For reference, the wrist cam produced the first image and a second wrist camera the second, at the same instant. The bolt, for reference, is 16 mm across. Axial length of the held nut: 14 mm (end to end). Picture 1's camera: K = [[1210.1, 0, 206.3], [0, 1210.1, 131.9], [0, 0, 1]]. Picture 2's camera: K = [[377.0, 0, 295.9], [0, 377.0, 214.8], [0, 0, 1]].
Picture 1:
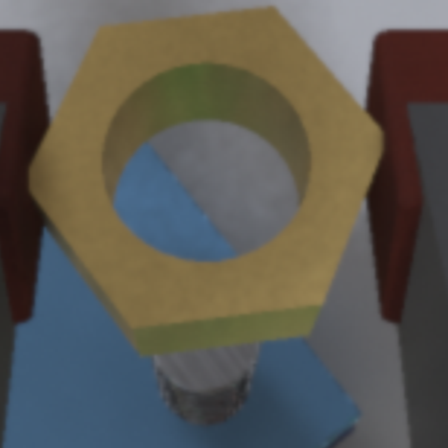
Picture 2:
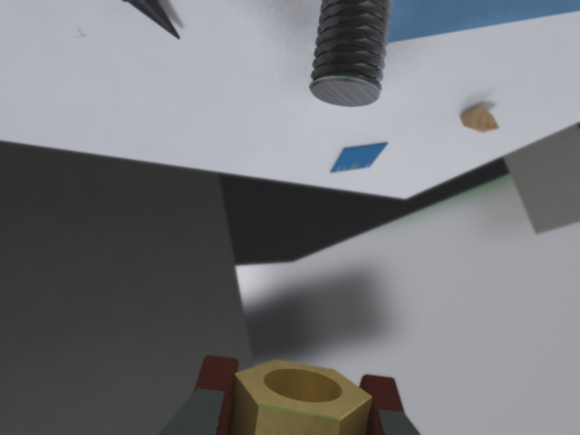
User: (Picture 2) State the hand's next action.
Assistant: It's lined up and straight, so slide it straight on.
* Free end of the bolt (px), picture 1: (204, 336)
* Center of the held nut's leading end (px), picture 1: (206, 206)
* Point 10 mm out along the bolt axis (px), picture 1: (204, 322)
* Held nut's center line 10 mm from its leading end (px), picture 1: (206, 173)
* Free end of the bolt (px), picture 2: (344, 94)
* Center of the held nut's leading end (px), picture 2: (302, 383)
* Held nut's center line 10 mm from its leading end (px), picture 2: (296, 431)
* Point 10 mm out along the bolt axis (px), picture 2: (338, 139)
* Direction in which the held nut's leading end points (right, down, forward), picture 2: [0.14, -0.99, 0.05]
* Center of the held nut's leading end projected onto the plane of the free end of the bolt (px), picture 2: (342, 94)
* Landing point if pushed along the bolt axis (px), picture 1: (206, 335)
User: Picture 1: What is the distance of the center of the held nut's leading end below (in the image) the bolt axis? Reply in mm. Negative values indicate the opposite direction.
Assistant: 0
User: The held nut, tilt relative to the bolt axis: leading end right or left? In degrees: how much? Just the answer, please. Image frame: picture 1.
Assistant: 0°
